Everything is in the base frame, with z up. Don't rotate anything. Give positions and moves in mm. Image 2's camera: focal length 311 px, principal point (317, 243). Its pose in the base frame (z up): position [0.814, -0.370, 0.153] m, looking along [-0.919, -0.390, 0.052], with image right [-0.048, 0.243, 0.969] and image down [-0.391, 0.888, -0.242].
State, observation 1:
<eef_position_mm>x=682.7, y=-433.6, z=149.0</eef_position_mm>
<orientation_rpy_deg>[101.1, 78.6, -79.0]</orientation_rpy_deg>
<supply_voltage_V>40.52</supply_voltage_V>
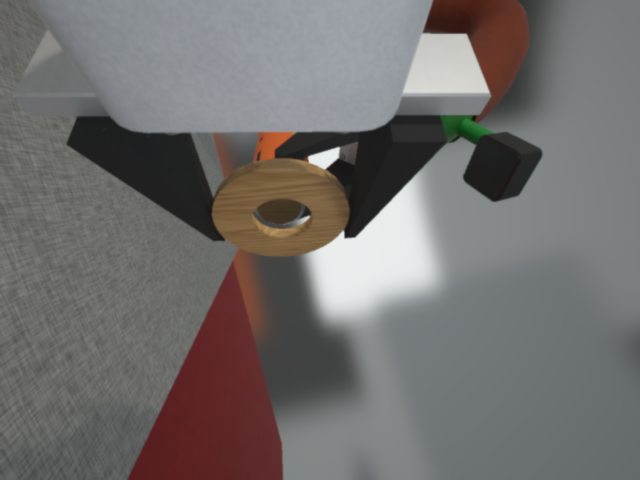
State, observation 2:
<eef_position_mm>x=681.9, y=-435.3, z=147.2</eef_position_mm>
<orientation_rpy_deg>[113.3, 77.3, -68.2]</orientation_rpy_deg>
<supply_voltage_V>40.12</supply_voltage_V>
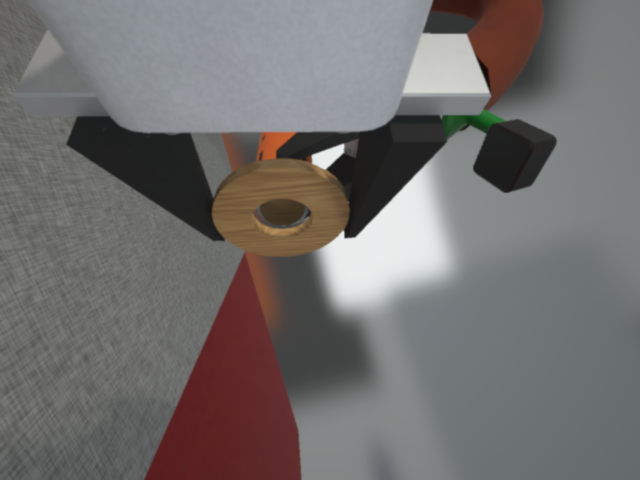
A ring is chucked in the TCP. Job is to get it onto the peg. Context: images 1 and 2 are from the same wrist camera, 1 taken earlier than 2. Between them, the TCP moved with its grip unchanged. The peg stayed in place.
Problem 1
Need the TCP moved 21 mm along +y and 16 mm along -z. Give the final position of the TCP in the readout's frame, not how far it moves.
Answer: x=681.9, y=-414.3, z=131.2
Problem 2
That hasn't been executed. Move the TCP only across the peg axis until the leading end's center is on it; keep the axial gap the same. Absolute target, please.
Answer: x=674.7, y=-432.9, z=145.3
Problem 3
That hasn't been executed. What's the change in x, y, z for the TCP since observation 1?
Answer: x=-0.8, y=-1.7, z=-1.8
